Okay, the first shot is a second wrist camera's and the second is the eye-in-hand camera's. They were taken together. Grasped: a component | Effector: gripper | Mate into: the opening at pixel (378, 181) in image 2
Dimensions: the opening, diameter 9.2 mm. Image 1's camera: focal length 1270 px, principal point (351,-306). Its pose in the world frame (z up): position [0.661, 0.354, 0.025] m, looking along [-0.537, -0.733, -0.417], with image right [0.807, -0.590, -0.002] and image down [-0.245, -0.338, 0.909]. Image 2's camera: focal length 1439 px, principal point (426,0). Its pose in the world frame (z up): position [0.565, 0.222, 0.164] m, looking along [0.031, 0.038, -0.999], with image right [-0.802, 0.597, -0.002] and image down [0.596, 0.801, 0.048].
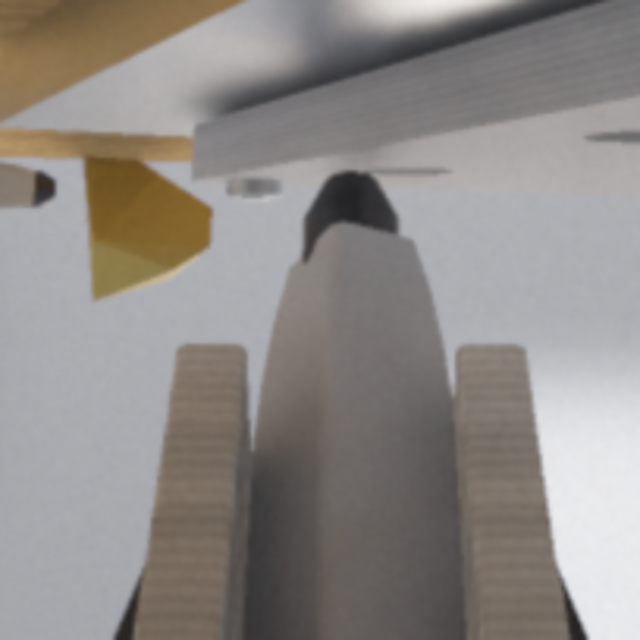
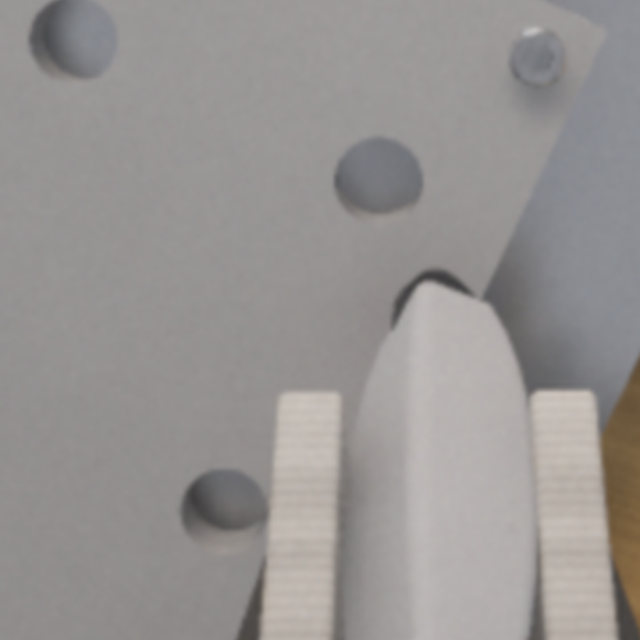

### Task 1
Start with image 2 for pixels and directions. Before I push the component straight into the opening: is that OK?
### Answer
Not yet. Tilt the component's rear end 25 deg toward the top of the picture, pivoting on its tip. Move the component 5.9 mm left and 10.8 mm toward the top of the picture. Then push it straight in.

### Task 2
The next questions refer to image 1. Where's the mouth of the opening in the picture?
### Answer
(408,171)

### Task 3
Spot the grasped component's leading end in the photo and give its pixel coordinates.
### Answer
(351,185)

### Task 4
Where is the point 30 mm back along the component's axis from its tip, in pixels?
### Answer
(351,564)

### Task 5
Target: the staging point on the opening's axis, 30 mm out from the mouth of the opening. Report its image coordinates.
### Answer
(414,522)

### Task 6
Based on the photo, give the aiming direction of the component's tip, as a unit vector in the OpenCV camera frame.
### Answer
[0.00, -0.65, 0.76]

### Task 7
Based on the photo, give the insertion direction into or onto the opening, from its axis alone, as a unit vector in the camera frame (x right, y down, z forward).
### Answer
[0.00, -0.91, 0.42]

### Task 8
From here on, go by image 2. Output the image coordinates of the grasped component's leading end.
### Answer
(435,288)

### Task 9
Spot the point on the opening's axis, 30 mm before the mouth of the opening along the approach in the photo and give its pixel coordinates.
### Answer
(365,244)

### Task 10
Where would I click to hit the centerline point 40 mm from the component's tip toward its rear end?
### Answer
(438,615)

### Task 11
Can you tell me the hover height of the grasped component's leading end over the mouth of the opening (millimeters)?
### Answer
2.0 mm

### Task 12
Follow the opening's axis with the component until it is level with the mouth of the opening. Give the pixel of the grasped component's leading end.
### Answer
(435,284)

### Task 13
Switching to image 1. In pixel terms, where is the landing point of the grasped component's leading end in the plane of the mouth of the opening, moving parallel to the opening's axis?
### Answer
(351,162)

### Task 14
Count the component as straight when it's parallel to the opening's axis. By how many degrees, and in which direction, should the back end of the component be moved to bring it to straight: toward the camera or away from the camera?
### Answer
25°, away from the camera

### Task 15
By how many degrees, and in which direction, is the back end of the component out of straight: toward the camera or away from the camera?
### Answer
25°, toward the camera
